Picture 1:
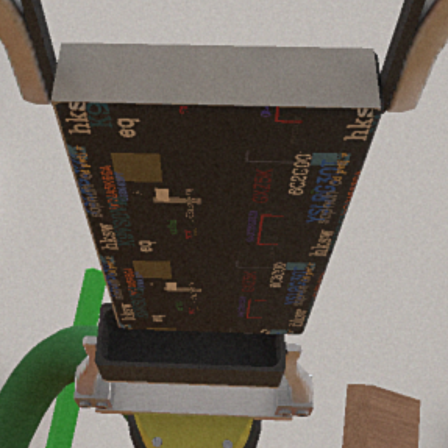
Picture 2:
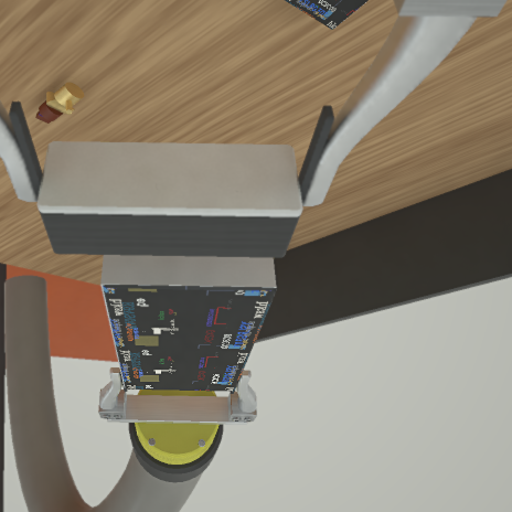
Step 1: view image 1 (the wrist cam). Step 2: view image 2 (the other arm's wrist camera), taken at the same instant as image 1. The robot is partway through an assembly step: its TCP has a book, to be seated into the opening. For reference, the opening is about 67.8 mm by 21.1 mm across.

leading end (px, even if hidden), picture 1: x=211, y=309
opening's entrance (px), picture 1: x=190, y=336
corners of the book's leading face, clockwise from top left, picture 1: x=123, y=286, x=301, y=292, x=303, y=333, x=120, y=326
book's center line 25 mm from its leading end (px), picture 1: x=212, y=281
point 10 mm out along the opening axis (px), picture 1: x=190, y=327
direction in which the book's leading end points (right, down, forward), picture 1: [0.02, 0.52, 0.86]
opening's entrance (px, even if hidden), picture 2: x=169, y=222
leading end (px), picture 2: x=189, y=267
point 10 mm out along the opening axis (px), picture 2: x=168, y=239
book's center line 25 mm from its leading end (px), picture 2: x=187, y=297
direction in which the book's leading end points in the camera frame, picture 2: [0.00, -0.53, -0.85]
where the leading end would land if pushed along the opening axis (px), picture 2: x=193, y=224
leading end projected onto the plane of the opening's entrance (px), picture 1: x=211, y=335
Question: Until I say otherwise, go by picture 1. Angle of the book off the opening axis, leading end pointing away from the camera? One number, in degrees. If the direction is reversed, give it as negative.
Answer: 0.0
